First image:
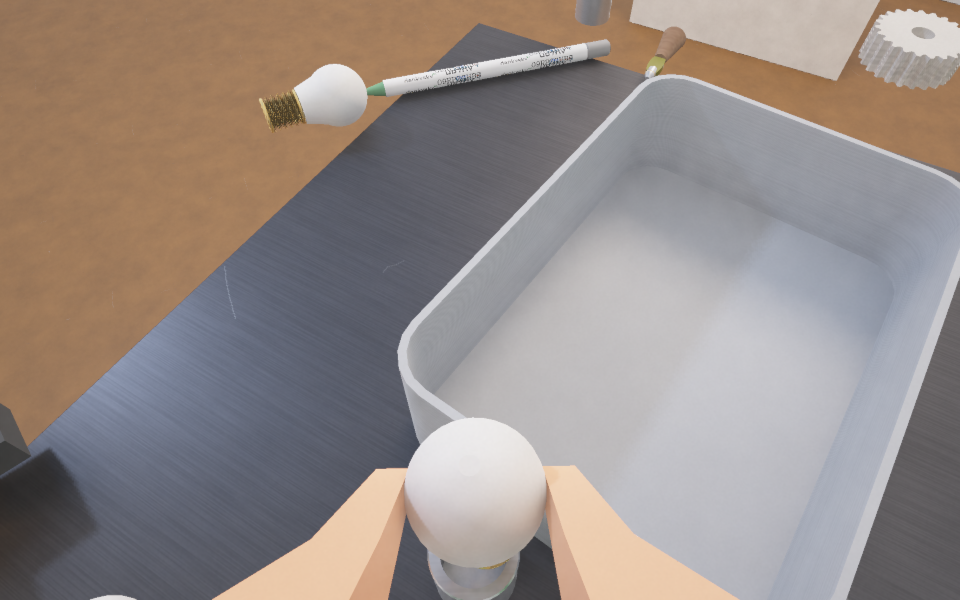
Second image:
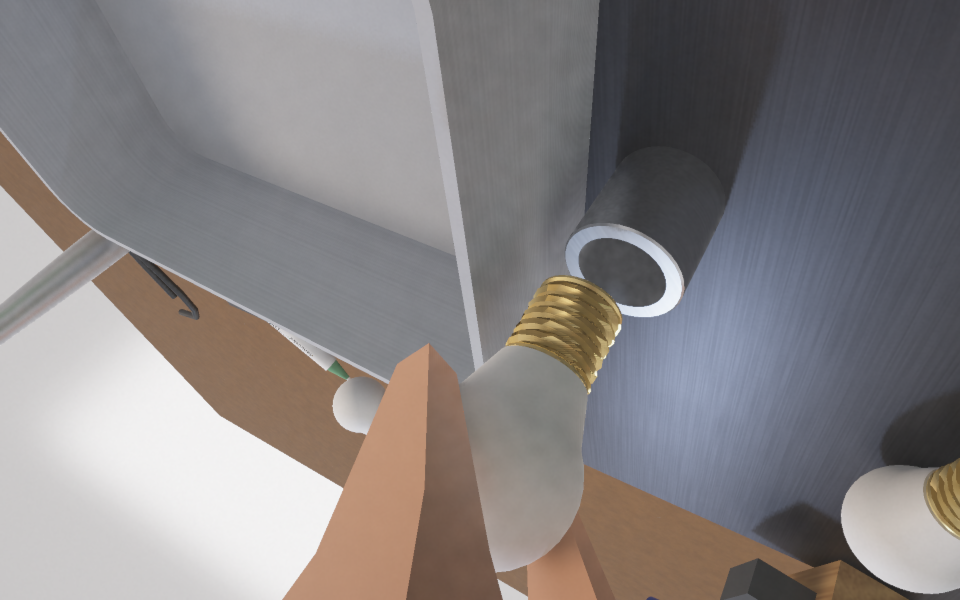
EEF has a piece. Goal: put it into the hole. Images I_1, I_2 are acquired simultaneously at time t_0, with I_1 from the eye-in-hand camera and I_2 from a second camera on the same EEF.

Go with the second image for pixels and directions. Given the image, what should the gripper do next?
Tilt the piece's tail end 3° left and 2° to the near side, pivoting on its leading end. Move the piece 3.4 mm right and 1.3 mm to the far side. Then guide it straight in.
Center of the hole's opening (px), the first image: [473, 551]
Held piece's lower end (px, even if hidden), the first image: [486, 535]
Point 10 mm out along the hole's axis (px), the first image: [472, 541]
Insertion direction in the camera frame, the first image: [0.01, 0.58, 0.81]
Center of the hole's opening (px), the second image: [620, 273]
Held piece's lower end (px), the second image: [581, 304]
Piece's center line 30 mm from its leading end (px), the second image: [506, 441]
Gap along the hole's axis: 12.0 mm
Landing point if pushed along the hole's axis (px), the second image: [607, 261]
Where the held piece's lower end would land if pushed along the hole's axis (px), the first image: [486, 546]
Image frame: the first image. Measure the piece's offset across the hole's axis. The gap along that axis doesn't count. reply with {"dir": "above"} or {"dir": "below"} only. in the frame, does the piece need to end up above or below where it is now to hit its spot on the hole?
{"dir": "below"}
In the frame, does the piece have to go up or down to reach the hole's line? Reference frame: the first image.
It has to go down in the frame.
